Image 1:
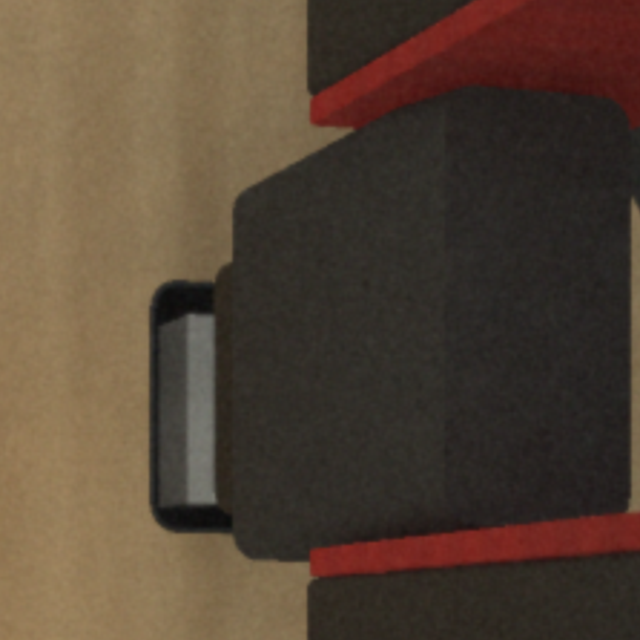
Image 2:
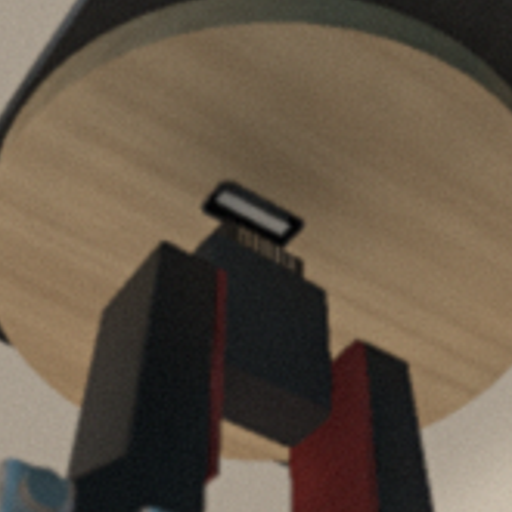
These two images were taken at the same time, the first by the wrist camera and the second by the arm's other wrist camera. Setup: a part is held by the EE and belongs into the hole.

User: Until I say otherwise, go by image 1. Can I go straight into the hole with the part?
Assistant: Yes. It's lined up and straight, so push it straight in.
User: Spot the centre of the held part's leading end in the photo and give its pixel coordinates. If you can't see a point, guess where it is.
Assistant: (267, 390)
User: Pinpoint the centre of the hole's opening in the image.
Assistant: (208, 407)
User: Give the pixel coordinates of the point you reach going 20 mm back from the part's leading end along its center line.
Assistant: (427, 342)
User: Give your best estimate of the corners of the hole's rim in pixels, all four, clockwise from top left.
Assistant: (155, 284), (261, 290), (260, 528), (155, 526)
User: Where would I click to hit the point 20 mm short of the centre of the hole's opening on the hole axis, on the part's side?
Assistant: (348, 367)
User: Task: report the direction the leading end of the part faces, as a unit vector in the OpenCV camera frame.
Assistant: [-0.28, 0.00, 0.96]
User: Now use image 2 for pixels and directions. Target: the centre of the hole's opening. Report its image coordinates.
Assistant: (253, 216)
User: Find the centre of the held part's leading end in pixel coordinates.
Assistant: (253, 253)
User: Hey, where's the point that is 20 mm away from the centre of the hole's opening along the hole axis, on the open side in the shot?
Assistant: (253, 302)
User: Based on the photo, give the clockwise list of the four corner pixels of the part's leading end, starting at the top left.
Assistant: (224, 216), (307, 260), (280, 288), (197, 246)
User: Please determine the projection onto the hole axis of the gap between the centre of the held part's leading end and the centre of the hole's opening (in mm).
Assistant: 9
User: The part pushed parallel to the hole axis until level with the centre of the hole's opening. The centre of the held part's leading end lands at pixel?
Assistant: (253, 216)
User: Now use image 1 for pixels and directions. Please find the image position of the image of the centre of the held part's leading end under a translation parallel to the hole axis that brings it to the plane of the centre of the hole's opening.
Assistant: (208, 407)
